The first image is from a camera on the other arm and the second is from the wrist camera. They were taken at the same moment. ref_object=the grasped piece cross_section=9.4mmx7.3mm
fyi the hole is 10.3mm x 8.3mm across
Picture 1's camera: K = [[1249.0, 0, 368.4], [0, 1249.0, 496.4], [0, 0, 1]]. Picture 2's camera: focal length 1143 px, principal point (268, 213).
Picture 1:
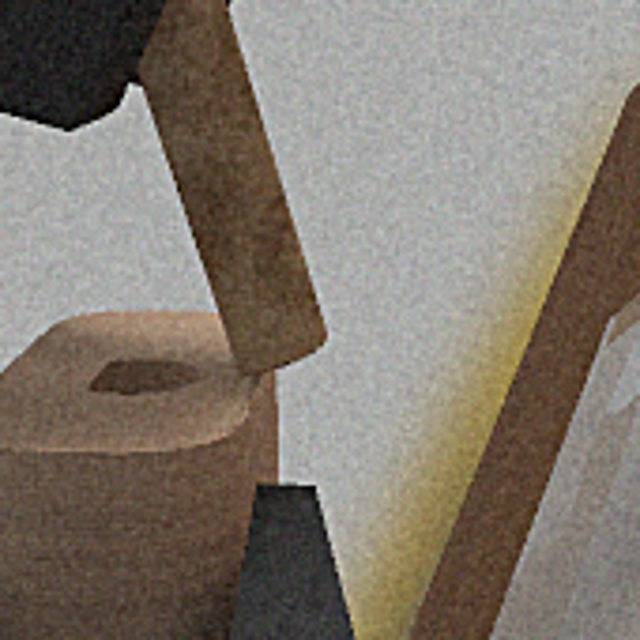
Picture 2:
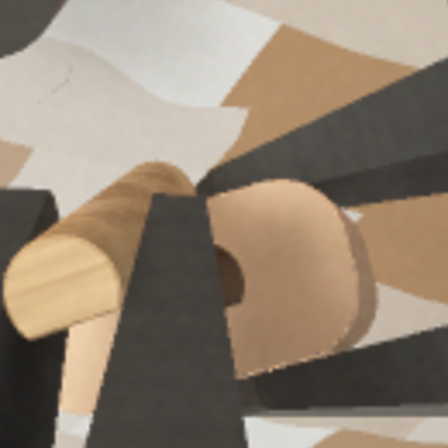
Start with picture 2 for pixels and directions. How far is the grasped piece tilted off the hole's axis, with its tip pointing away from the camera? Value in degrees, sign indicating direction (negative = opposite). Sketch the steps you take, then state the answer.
Tip at (157, 200)
30 mm back along its center line: (103, 253)
If it were straight, that would be at (64, 163)
The difference has a component of 57.9 px closer to the camera
At about 10.43 px/mm, that's 57.9 / 10.43 = 5.6 mm
Its tail end leans asin(5.6 / 30) = 11° that way, so its tip points farther from the camera
=> 11

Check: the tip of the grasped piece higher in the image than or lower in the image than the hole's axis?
Higher

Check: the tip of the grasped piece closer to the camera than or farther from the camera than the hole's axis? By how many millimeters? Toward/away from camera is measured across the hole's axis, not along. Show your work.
Picture 2: tip at (157, 200), hole at (201, 286)
Picture 1: tip at (274, 354), hole at (136, 375)
Let g be the gap along the axis, d the offset away from picture 2's camera, and s the offset downward in picture 2
s ≈ -8.1 mm
In picture 2 it looks 6.7 mm out along the axis: 0.25 g + 0.96 d + 0.12 s = 6.7
In picture 1 it looks 1.4 mm out along the axis: 0.96 g + 0.2 d + 0.19 s = 1.4
Solving: g = 1.5 mm, d = 7.6 mm
=> Farther, 7.6 mm

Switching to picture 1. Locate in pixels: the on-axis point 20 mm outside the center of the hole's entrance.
(123, 116)

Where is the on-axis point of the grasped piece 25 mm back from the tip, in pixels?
(172, 41)

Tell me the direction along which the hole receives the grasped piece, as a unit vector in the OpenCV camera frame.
[-0.02, 0.93, 0.37]

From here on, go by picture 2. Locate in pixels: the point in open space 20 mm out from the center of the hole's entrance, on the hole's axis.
(152, 278)

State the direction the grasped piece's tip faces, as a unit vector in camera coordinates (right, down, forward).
[0.07, -0.17, 0.98]

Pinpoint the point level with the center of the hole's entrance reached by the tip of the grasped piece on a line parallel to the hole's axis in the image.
(160, 201)

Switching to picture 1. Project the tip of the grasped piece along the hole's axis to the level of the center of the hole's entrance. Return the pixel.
(274, 371)

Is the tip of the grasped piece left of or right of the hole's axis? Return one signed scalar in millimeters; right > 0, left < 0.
11.1

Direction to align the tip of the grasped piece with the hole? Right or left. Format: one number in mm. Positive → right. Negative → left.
-11.1
